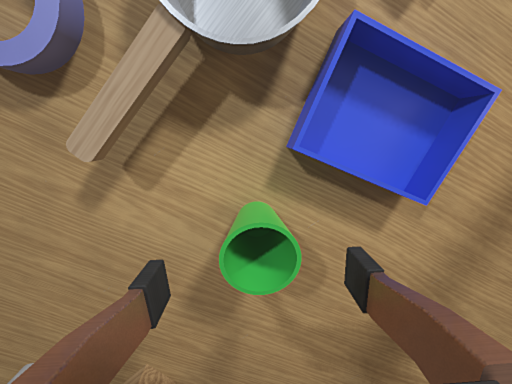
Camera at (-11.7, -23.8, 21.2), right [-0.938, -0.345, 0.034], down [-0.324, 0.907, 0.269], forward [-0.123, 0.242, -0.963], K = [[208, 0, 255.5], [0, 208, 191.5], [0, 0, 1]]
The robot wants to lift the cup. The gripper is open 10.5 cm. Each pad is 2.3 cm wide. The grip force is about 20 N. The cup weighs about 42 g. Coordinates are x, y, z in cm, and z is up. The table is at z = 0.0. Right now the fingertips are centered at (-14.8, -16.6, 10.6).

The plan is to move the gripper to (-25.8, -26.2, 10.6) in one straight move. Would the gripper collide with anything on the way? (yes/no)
no

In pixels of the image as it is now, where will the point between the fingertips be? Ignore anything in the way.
(506, 183)
